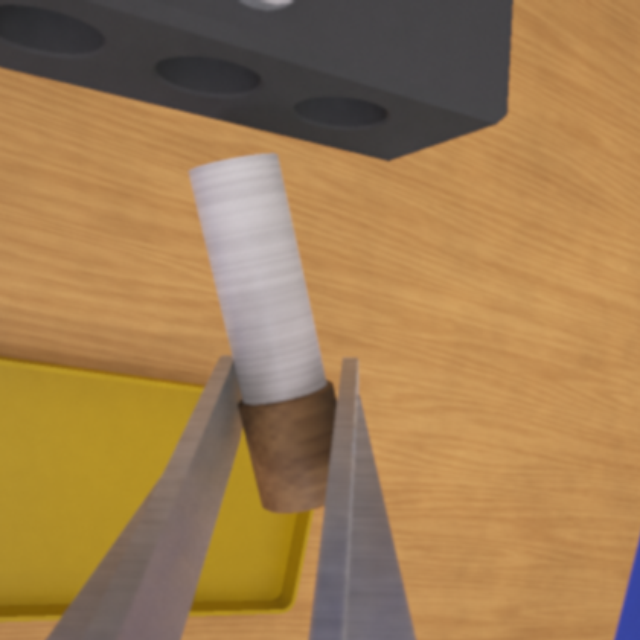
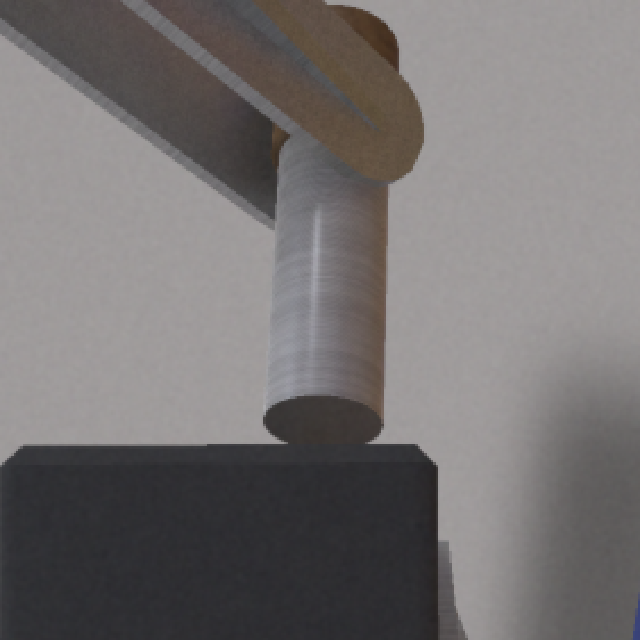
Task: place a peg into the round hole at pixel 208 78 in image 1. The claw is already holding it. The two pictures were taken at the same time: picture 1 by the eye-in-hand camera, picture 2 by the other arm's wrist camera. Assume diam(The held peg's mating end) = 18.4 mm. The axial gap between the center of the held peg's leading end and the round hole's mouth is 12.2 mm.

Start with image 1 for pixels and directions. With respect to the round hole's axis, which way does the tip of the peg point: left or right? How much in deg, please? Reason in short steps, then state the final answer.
Tip at [233, 163]
50 mm back along its center line: [286, 398]
If it were straight, that would be at [221, 408]
The difference has a component of 67.0 px right
At about 4.82 px/mm, that's 67.0 / 4.82 = 13.9 mm
Its rear end leans asin(13.9 / 50) = 16° that way, so its tip points left
Answer: left, 16°
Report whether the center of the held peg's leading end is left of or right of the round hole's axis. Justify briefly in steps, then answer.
Tip at [233, 163], round hole at [208, 78]
Gap along the axis ≈ 12.2 mm
Pushed straight in, it lands at [236, 103]
Its miss has a component of 28.9 px right
Scale that way ≈ 5.24 px/mm
Offset = 28.9 / 5.24 = 5.5 mm
Answer: right
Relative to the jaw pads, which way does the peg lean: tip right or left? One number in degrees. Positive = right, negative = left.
-12
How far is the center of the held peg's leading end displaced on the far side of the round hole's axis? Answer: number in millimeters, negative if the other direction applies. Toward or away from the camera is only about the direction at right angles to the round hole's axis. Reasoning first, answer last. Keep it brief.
Image 1: tip at [233, 163], round hole at [208, 78]
Image 2: tip at [323, 423], round hole at [256, 497]
Let g be the gap along the axis, d the offset away from image 1's camera, and s the offset to the right in image 1
s ≈ 5.5 mm
In image 1 it looks 15.6 mm out along the axis: 0.94 g + 0.34 d - 0.01 s = 15.6
In image 2 it looks 10.1 mm across the axis (right is positive): 0.96 d - 0.28 s = 10.1
Solving: g = 12.3 mm, d = 12.1 mm
Answer: 12.1
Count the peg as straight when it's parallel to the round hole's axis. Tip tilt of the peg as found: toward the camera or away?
As found, the tip is tilted 9° toward the camera.
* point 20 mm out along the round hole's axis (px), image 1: [203, 185]
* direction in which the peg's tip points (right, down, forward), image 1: [-0.20, -0.96, -0.20]
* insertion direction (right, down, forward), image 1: [0.05, -1.00, 0.00]
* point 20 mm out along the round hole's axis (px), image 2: [256, 360]
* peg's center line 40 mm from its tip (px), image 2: [332, 205]
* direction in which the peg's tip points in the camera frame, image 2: [-0.01, 0.94, -0.34]
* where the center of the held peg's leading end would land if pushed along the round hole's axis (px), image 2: [323, 503]
